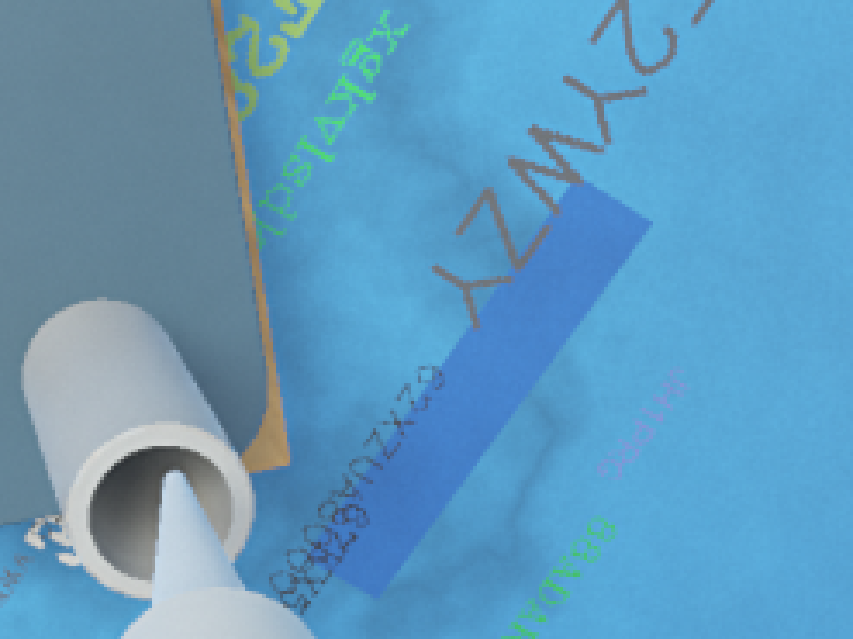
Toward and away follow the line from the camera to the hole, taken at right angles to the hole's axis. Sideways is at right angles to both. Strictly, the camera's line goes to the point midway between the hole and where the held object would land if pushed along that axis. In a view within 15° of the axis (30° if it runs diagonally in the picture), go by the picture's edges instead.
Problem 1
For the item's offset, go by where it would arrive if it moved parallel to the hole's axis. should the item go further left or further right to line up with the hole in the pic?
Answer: further left
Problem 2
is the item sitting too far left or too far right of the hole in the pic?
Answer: too far right
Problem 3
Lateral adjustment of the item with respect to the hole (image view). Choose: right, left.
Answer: Left
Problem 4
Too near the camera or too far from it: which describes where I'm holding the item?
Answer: Too near the camera.
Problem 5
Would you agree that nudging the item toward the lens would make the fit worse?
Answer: Yes
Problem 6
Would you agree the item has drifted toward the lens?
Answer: Yes
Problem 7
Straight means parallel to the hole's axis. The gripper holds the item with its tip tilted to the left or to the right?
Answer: The tip is tilted to the right.
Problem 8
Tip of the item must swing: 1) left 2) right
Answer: 1
